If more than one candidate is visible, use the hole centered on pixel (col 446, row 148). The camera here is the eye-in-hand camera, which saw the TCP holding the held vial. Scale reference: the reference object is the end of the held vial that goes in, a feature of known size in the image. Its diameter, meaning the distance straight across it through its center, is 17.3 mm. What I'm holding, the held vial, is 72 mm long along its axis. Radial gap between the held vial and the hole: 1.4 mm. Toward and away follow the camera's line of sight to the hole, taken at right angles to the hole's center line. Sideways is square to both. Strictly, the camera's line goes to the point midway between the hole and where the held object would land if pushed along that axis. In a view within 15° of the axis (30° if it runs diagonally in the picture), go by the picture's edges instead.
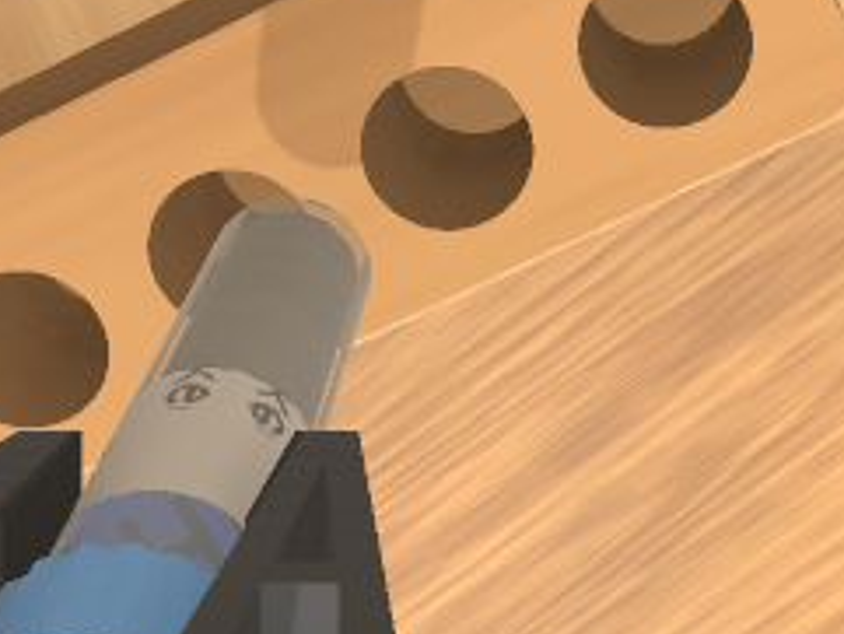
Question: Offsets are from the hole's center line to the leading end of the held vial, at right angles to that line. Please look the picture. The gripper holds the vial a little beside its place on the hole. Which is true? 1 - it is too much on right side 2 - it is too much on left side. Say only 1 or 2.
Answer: 2
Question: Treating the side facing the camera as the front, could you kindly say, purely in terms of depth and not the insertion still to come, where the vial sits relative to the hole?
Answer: Behind it
